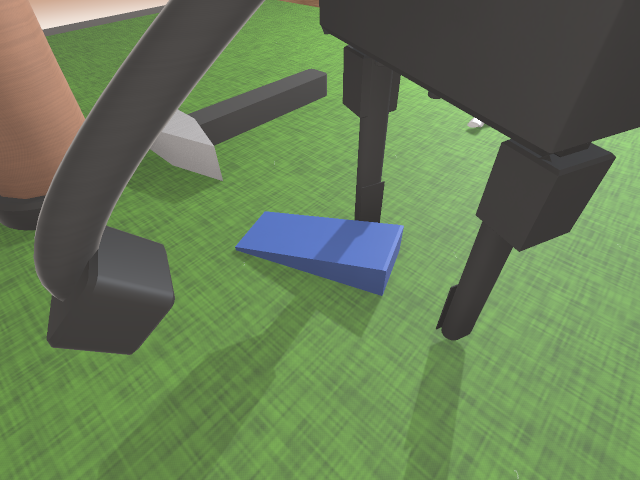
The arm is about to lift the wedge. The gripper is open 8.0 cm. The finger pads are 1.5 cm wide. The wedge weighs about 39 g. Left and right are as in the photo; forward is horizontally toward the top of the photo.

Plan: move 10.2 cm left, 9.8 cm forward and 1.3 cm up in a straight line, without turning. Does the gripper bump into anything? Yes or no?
Yes
